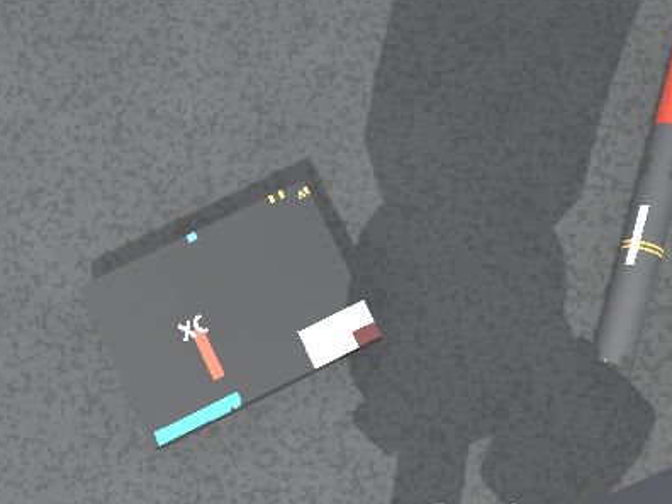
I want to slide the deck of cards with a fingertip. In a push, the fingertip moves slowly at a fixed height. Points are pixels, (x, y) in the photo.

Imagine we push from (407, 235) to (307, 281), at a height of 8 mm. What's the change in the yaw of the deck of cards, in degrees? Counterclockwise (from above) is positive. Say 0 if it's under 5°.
0
